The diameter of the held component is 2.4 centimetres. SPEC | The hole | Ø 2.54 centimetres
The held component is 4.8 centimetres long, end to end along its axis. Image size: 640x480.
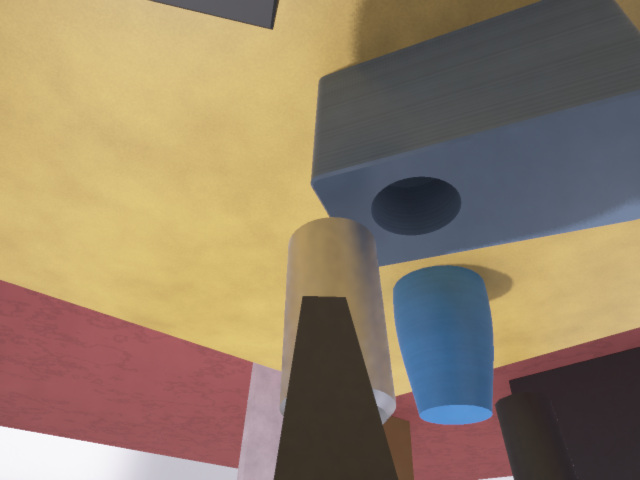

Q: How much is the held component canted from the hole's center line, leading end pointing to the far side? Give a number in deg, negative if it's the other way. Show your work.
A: If it were straight, the held component would be seen about 53° from end-on
It's seen about 48° from end-on
Its back end leans 53 - 48 = 5° to the near side, so its leading end points to the far side
Final answer: +5
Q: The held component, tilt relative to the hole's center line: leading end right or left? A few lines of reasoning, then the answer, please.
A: Leading end at (331, 242)
10 mm back along its center line: (332, 271)
If it were straight, that would be at (330, 273)
The difference has a component of 2.3 px right
At about 3.79 px/mm, that's 2.3 / 3.79 = 0.6 mm
Its back end leans asin(0.6 / 10) = 3° that way, so its leading end points left
Final answer: left
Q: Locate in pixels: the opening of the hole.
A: (415, 208)
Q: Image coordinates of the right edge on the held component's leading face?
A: (367, 239)
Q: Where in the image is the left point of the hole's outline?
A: (370, 210)
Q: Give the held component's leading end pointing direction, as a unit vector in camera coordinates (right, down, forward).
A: [-0.01, -0.74, 0.67]
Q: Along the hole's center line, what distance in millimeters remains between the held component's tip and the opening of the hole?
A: 11.5 mm
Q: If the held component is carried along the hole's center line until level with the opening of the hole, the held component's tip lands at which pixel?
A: (332, 211)
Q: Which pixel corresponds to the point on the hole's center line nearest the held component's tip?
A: (419, 240)
